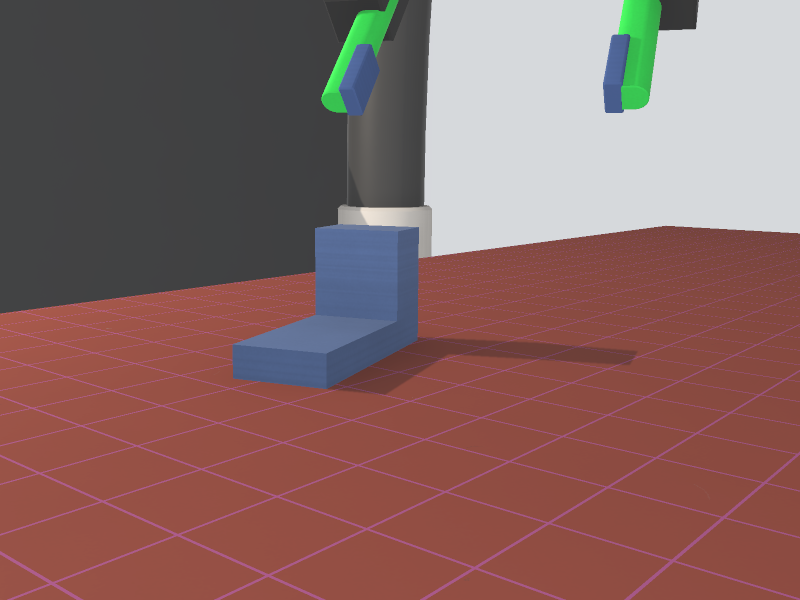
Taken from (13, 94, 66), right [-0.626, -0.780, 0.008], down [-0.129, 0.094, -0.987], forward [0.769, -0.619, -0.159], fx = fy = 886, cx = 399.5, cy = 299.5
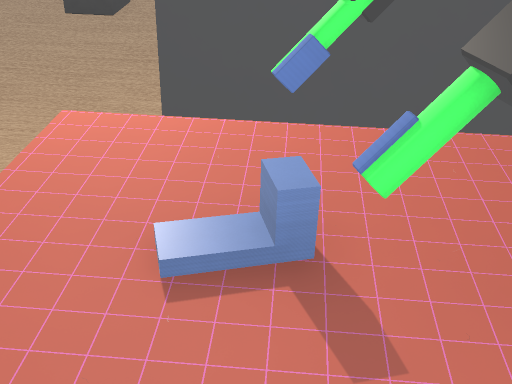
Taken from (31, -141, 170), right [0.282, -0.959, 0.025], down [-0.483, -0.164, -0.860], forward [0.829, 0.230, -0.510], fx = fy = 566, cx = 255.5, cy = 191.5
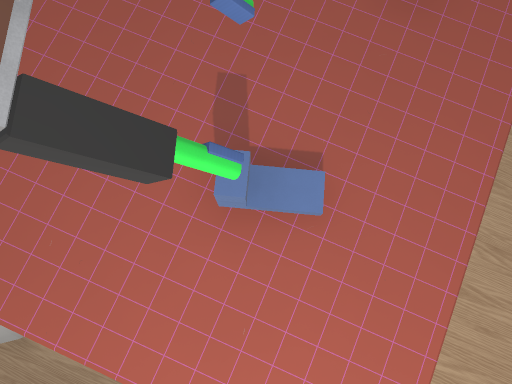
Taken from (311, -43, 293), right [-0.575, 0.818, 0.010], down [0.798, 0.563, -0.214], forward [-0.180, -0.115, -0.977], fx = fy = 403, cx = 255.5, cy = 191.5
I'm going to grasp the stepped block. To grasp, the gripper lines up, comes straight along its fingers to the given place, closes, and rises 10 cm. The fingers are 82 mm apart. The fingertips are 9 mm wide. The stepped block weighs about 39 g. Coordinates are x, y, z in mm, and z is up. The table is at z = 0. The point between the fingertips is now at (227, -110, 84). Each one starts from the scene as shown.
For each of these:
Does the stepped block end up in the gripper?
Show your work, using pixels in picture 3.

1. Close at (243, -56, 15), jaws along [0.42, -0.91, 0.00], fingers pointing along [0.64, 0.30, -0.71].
Open fingertips: (235, 179) and (350, 199)
Their height above the table: 15 mm
Way in: a finger hits the stepped block at (237, 152).
Answer: No

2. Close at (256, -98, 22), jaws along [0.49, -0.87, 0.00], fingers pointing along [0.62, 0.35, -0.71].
Open fingertips: (175, 162) and (292, 173)
Their height above the table: 22 mm
Way in: clear.
The fingers overlap it by 15 mm from their tips.
Width at the pads: 20 mm
Once gripped, the pads press on it head-on.
Weight: about 39 g
Center of mass: (255, 184)
The pads can hold that.
Answer: Yes

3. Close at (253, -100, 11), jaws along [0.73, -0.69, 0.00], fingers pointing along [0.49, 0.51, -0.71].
Open fingertips: (178, 177) and (289, 156)
Their height above the table: 11 mm
Way in: clear.
The fingers overlap it by 12 mm from their tips.
Width at the pads: 21 mm
Once gripped, the pads press on it about 10° from head-on.
Weight: about 39 g
Center of mass: (255, 184)
The pads can hold that.
Answer: Yes

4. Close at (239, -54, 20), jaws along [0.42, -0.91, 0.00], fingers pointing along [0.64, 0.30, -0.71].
Open fingertips: (241, 175) and (357, 195)
Their height above the table: 20 mm
Way in: a finger hits the stepped block at (242, 151).
Answer: No

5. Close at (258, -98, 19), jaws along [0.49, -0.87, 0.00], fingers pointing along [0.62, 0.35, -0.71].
Open fingertips: (174, 165) and (290, 177)
Their height above the table: 19 mm
Way in: clear.
The fingers overlap it by 17 mm from their tips.
Width at the pads: 20 mm
Once gripped, the pads press on it head-on.
Weight: about 39 g
Center of mass: (255, 184)
The pads can hold that.
Answer: Yes

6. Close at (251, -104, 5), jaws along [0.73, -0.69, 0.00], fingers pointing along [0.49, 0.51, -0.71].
Open fingertips: (177, 175) and (286, 154)
Their height above the table: 5 mm
Way in: clear.
The fingers overlap it by 7 mm from their tips.
They meet a corner or a slope.
That's too steep for friction to hold.
Answer: No

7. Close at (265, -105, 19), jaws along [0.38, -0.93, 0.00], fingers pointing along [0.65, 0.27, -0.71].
Open fingertips: (162, 160) and (275, 186)
Their height above the table: 19 mm
Way in: clear.
The fingers overlap it by 24 mm from their tips.
Width at the pads: 22 mm
Once gripped, the pads press on it head-on.
Weight: about 39 g
Center of mass: (255, 184)
The pads can hold that.
Answer: Yes

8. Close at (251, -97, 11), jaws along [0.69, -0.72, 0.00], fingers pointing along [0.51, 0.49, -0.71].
Open fingertips: (182, 175) and (294, 159)
Their height above the table: 11 mm
Way in: clear.
The fingers overlap it by 13 mm from their tips.
Width at the pads: 21 mm
Once gripped, the pads press on it about 5° from head-on.
Weight: about 39 g
Center of mass: (255, 184)
The pads can hold that.
Answer: Yes
